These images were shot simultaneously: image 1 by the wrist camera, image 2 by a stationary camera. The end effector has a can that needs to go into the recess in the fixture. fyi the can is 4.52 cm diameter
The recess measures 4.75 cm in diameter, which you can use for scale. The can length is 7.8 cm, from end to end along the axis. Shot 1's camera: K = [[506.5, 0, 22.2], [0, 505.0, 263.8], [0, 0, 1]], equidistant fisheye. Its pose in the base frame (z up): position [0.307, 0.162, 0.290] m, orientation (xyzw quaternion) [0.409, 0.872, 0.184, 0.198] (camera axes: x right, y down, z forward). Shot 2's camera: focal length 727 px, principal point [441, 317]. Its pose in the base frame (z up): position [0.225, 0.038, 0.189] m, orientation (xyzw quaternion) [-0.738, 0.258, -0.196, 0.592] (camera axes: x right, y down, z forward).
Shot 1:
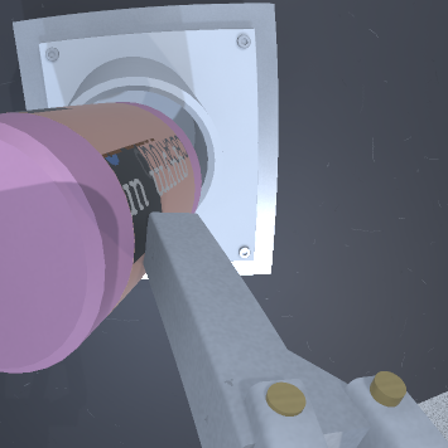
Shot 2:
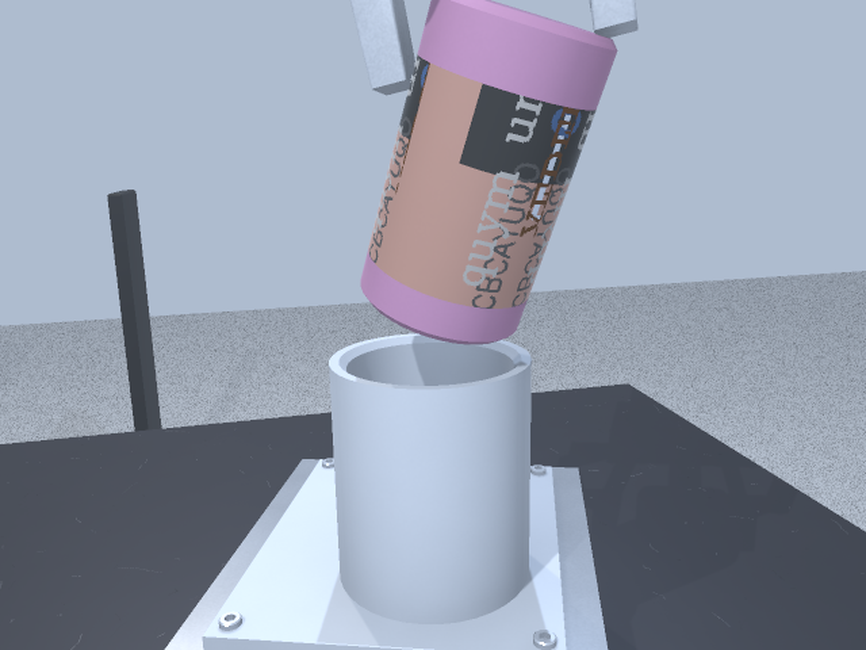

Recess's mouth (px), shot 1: [136, 163]
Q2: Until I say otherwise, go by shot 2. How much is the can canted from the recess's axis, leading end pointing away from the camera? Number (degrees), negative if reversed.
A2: +13
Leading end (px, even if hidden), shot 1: [127, 177]
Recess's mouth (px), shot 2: [430, 357]
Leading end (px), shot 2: [438, 306]
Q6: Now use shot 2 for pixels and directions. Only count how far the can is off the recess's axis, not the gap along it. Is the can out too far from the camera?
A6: No
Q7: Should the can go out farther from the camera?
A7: Yes
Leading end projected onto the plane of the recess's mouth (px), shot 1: [128, 162]
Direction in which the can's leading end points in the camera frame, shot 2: [-0.27, 0.87, 0.41]
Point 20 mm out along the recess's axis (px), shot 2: [428, 287]
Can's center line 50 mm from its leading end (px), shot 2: [492, 130]
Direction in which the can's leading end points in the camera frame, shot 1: [0.51, -0.31, 0.80]
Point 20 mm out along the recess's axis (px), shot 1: [137, 184]
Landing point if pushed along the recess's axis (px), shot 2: [439, 357]
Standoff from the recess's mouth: 14.9 mm
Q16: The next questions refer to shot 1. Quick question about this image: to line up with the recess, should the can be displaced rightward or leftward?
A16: It should be displaced rightward.
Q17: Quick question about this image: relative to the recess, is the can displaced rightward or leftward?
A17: It's displaced leftward.
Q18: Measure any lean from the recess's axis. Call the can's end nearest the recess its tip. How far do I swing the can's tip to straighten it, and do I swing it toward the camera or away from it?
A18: 9°, toward the camera
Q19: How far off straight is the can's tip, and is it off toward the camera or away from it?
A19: 9°, away from the camera
